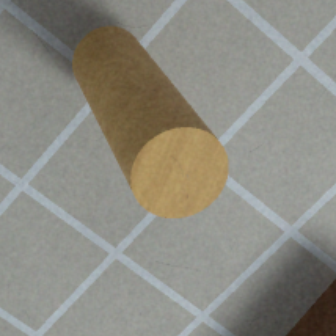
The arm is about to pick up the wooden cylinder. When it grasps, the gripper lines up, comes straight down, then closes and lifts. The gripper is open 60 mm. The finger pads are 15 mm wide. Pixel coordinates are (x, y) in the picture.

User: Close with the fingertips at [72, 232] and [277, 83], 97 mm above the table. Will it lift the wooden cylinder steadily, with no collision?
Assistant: Yes.
